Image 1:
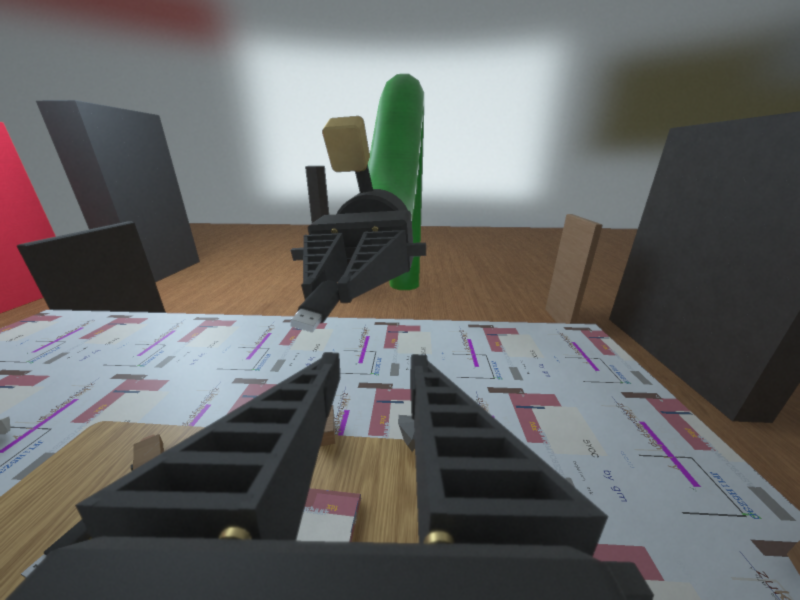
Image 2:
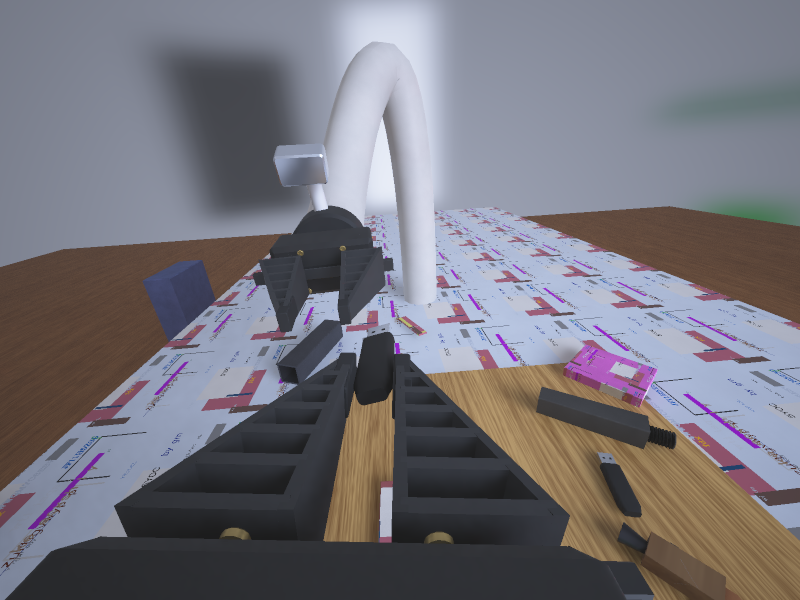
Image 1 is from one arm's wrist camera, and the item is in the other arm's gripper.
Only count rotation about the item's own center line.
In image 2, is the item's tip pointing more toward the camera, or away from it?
away

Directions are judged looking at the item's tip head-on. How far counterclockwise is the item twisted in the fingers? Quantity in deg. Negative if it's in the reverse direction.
-19

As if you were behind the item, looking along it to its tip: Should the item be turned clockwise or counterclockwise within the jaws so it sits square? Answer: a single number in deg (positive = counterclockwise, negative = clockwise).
-19

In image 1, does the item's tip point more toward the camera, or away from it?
toward
